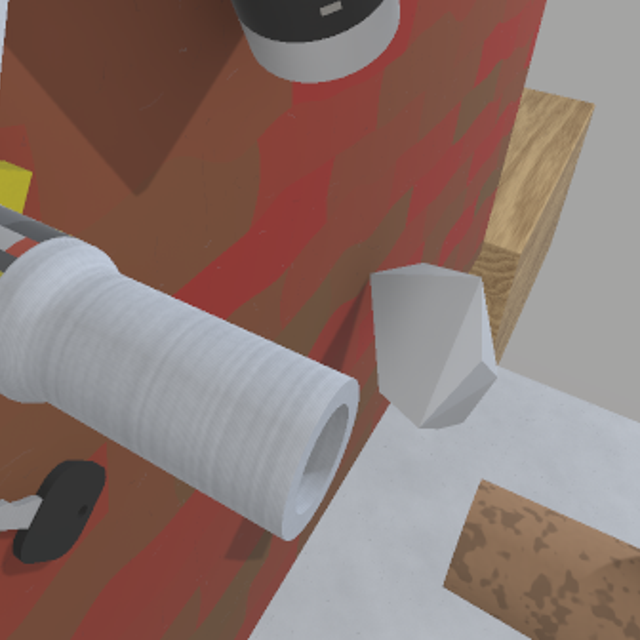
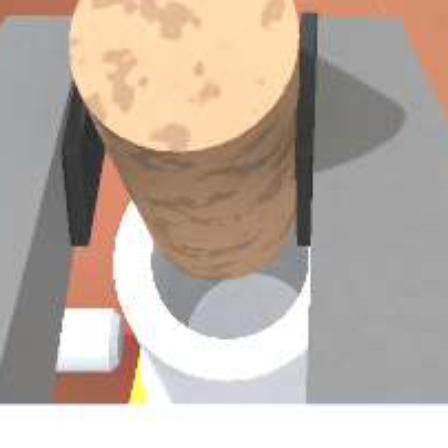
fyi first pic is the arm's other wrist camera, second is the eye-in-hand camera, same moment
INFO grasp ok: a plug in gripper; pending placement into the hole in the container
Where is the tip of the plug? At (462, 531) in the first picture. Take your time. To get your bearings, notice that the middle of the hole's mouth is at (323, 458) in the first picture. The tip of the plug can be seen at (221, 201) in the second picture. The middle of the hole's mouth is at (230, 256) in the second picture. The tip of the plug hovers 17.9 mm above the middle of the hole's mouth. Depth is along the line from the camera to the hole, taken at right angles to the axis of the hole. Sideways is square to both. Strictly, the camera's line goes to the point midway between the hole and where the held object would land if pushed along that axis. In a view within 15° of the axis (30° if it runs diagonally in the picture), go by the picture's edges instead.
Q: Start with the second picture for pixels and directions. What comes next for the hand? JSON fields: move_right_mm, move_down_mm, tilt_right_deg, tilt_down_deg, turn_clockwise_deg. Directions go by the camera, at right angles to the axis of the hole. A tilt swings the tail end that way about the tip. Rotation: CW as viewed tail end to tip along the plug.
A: {"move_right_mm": -0.3, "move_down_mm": 0.1, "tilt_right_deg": 0, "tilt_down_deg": 0, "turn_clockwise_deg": 0}
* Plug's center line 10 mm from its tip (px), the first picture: (552, 577)
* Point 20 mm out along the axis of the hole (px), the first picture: (481, 538)
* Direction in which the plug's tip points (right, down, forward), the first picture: [-0.86, -0.30, 0.41]
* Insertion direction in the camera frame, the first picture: [-0.86, -0.30, 0.41]
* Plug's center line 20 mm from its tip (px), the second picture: (204, 126)
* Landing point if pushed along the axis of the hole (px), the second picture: (234, 254)
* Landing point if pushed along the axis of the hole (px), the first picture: (323, 459)
